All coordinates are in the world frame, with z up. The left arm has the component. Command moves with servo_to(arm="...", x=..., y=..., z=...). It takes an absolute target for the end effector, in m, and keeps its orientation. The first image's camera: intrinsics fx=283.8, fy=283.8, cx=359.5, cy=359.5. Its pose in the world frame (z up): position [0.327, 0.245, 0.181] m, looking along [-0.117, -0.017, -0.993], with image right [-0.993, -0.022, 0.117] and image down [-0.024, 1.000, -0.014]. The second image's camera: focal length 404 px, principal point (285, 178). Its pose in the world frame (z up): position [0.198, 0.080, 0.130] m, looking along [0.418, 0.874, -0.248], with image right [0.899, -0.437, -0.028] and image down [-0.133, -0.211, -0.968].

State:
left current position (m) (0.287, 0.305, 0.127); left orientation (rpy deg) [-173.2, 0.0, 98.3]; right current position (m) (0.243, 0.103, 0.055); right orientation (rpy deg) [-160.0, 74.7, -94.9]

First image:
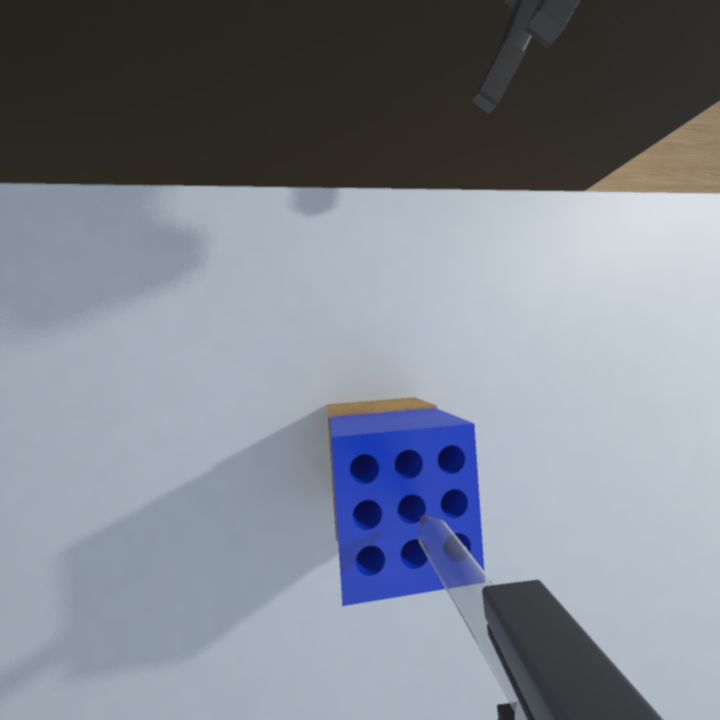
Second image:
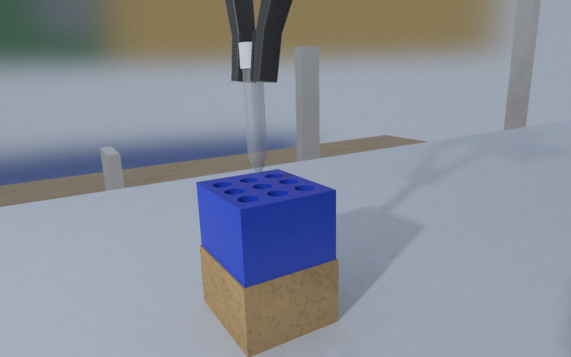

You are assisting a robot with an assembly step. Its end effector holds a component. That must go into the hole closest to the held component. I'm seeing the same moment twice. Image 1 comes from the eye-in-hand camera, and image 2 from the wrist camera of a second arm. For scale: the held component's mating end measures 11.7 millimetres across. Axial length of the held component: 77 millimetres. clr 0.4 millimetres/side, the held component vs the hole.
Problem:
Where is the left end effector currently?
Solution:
(0.287, 0.305, 0.127)

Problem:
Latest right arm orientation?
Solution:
[-160.0, 74.7, -94.9]
